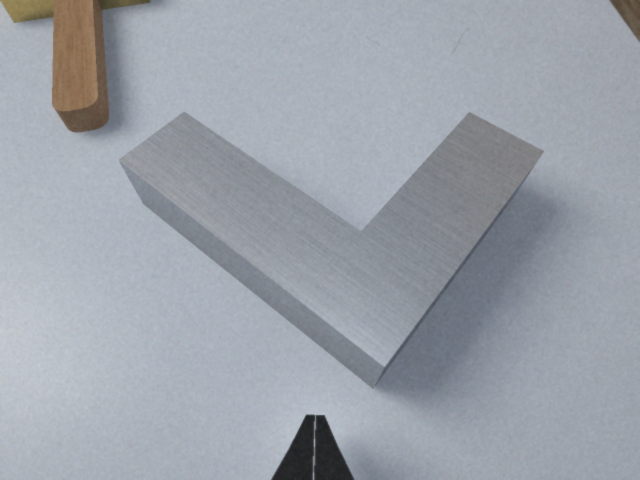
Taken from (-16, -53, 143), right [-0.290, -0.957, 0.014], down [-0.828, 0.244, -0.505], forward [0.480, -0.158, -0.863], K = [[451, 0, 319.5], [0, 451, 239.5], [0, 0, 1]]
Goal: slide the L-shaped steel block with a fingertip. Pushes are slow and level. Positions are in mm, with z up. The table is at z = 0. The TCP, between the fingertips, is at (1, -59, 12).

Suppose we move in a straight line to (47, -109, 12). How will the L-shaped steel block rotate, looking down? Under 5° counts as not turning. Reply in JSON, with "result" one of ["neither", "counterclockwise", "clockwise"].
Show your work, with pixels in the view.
The push goes from (314, 427) to (420, 243).
In the view, it goes mostly up.
The center of mass is at (340, 228).
The push's line passes right of the center of mass.
Pushing up, right of the center of mass, turns it counterclockwise.
Answer: {"result": "counterclockwise"}

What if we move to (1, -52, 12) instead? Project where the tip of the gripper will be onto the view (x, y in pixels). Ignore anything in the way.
(291, 435)

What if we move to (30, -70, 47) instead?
(328, 267)
